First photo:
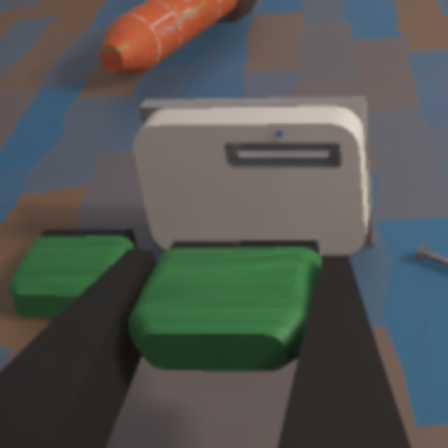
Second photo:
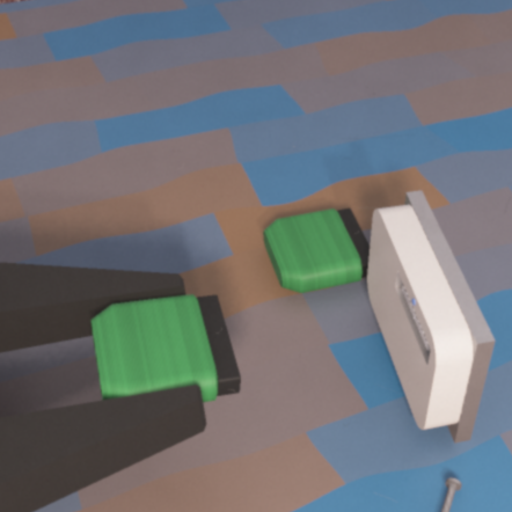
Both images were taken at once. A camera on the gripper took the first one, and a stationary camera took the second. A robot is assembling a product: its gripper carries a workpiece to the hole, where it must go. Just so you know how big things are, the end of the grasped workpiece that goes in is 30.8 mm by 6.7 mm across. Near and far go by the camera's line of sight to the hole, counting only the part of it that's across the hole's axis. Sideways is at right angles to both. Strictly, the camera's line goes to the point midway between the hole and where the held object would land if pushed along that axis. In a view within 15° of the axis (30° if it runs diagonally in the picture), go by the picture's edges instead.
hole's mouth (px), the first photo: [282, 155]
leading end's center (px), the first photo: [246, 254]
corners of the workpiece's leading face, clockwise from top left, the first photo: [172, 240], [318, 238], [321, 267], [177, 268]
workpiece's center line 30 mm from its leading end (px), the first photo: [217, 338]
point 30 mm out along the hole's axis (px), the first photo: [259, 215]
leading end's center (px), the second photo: [228, 342]
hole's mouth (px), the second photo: [412, 316]
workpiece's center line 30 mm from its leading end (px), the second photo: [114, 358]
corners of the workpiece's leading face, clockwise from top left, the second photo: [217, 293], [241, 377], [240, 394], [216, 309]
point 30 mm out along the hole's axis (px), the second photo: [311, 333]
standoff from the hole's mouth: 0.054 m
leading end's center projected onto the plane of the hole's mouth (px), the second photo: [416, 310]
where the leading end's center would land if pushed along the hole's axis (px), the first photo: [289, 137]

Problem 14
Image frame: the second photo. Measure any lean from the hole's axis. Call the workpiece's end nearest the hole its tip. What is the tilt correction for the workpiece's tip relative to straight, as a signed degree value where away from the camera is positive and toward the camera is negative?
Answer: -6°

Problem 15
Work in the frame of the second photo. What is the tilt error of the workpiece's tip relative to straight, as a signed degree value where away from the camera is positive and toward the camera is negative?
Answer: +6°

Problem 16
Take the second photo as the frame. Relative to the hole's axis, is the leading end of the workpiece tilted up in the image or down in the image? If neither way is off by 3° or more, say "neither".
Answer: neither

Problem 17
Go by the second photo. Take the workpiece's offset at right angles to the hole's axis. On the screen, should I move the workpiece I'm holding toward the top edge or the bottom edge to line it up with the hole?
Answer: bottom

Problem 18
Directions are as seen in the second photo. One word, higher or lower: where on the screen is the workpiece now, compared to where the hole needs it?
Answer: higher

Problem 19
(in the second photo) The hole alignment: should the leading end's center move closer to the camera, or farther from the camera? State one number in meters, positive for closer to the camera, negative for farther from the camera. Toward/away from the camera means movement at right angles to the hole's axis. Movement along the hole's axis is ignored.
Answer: -0.006

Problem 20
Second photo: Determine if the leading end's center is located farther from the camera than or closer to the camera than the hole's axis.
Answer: closer

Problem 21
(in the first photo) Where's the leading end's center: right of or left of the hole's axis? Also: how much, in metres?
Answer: 0.000 m
